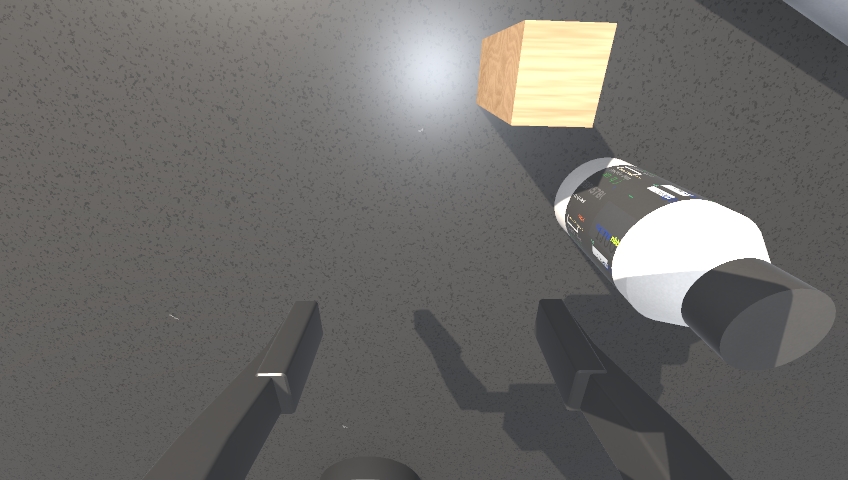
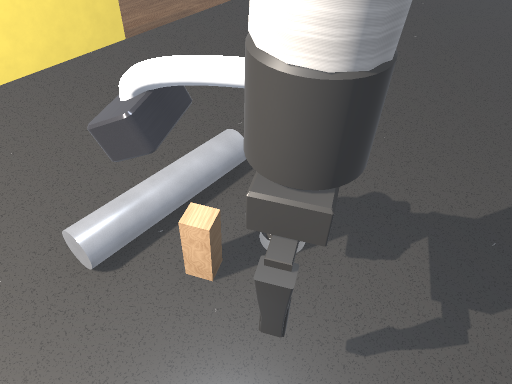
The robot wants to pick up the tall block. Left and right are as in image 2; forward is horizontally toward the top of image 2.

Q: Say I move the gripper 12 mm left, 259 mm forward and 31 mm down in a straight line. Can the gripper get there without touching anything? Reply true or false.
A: false
